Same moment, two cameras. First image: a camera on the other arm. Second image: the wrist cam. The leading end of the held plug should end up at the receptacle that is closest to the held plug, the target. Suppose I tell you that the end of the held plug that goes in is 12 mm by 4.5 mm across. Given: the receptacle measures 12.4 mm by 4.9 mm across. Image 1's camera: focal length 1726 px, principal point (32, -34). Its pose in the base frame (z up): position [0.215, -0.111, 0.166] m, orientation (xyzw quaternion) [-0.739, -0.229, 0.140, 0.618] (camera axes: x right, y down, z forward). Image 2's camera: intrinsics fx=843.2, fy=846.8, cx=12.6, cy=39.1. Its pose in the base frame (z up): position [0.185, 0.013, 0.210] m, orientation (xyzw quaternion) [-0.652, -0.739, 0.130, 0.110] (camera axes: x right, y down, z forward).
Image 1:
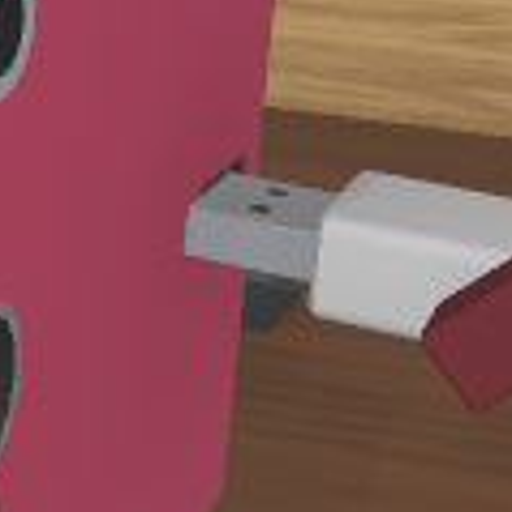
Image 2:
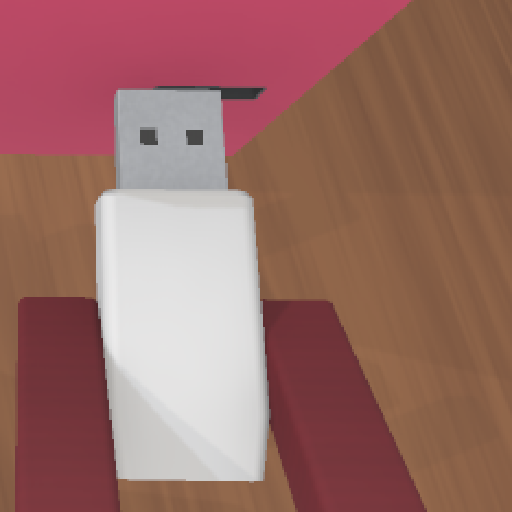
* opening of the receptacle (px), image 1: (221, 196)
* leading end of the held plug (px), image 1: (206, 211)
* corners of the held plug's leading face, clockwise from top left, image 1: (186, 206), (229, 171), (224, 216), (181, 254)
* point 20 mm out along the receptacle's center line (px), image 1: (435, 242)
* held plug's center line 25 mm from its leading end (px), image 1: (484, 270)
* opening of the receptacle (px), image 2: (206, 92)
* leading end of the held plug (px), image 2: (166, 93)
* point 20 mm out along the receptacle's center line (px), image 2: (218, 268)
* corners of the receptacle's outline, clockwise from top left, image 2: (157, 86), (264, 87), (253, 98), (151, 97)
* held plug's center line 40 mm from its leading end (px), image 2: (184, 472)
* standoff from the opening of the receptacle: 0 mm
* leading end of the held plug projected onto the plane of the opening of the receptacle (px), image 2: (165, 92)
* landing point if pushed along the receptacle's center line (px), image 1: (204, 211)
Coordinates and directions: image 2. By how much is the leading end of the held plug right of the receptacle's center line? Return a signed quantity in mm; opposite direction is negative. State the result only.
-5
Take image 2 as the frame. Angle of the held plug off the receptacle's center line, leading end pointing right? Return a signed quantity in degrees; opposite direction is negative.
0.1
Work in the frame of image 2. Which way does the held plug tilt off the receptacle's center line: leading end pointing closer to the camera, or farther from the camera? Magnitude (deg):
farther, 0.2 deg
